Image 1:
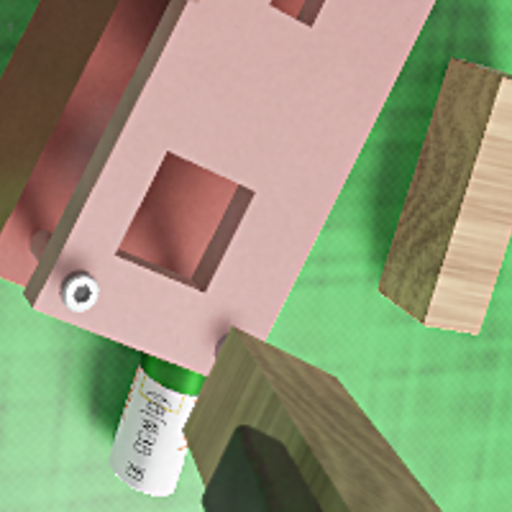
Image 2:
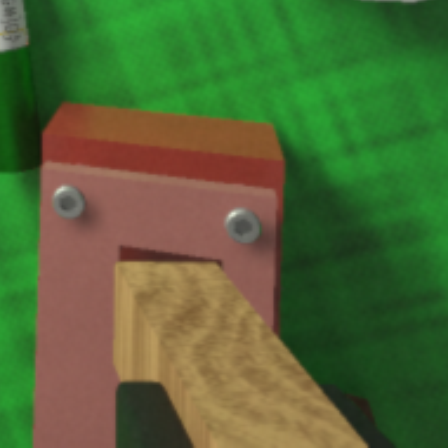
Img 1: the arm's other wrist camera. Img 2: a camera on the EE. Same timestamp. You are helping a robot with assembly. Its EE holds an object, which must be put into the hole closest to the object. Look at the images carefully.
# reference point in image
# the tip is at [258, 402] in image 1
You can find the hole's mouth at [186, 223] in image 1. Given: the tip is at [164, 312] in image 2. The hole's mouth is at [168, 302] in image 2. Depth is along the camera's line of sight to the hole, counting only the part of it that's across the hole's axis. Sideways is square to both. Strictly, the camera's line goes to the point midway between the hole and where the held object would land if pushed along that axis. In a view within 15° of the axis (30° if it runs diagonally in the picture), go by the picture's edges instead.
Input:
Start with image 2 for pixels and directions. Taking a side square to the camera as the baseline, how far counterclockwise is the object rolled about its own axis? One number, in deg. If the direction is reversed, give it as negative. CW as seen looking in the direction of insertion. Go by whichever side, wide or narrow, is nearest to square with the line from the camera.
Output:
-32
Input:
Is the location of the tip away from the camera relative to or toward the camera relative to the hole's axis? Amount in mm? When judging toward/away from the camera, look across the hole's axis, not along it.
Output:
toward, 11.8 mm
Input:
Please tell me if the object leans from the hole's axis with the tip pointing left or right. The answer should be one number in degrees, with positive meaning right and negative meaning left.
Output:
-18
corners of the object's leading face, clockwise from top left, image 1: [231, 324], [335, 376], [284, 480], [180, 429]
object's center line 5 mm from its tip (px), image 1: [269, 421]
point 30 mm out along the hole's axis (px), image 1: [293, 317]
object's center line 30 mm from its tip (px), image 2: [235, 430]
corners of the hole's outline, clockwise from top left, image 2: [119, 245], [223, 260], [220, 362], [116, 343]
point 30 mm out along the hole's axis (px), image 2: [162, 387]
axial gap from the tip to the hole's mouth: 31.1 mm
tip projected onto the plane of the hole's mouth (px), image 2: [170, 238]
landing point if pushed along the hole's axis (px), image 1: [153, 289]
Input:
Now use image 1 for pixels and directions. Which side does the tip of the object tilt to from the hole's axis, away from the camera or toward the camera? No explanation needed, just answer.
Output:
away
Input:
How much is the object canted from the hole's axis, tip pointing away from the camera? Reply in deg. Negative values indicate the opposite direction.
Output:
17
